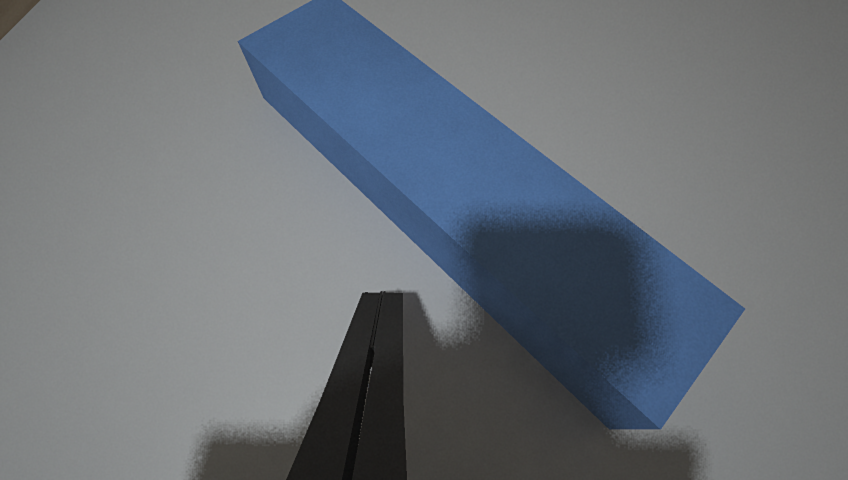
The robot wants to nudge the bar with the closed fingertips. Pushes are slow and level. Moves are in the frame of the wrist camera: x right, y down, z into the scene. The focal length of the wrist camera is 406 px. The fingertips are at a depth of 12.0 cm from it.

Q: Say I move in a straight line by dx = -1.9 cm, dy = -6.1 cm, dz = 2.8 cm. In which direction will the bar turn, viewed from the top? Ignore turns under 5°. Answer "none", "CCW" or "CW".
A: CW

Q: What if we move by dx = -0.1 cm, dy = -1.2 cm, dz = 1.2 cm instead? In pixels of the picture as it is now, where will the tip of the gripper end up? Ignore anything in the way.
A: [383, 258]

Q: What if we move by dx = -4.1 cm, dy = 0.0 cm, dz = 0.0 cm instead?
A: [243, 299]

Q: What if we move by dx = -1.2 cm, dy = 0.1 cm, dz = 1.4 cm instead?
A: [350, 296]
